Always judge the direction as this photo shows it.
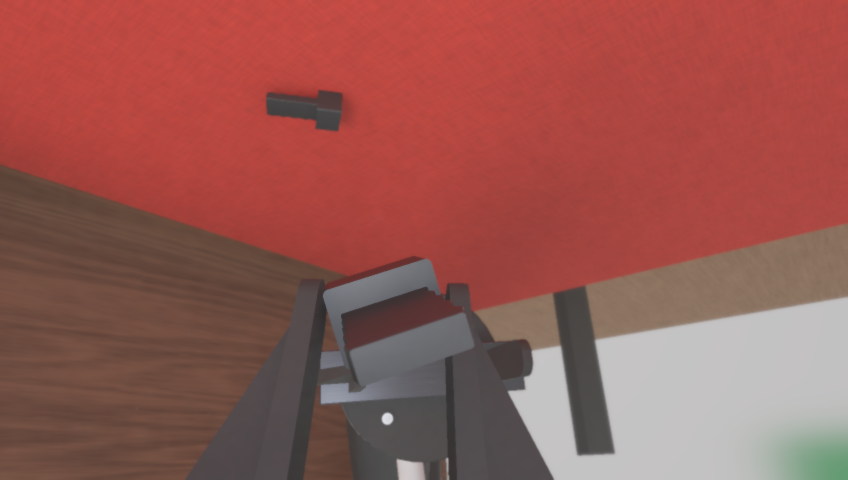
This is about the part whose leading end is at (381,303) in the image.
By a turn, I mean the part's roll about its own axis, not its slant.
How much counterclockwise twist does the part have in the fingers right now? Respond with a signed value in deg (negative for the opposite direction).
19
